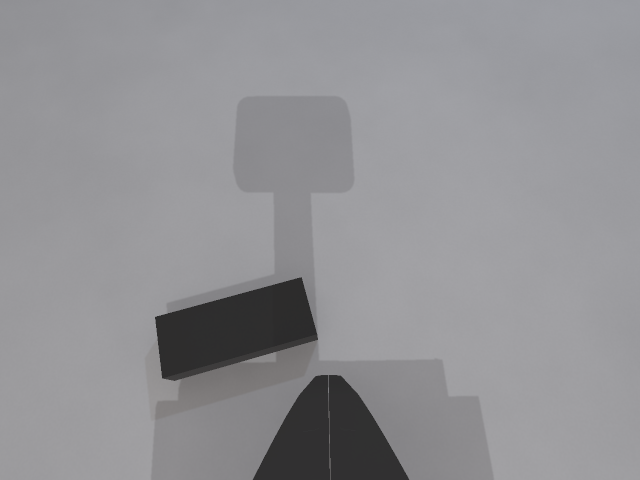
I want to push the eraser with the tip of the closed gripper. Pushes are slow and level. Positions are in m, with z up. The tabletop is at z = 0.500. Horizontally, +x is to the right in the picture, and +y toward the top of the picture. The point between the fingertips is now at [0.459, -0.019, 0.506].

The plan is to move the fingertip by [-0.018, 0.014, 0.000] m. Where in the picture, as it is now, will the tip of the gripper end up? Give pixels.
[275, 334]

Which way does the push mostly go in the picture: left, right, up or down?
left

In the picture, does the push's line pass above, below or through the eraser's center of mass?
Above it

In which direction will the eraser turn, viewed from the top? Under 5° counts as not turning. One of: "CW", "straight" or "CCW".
CCW
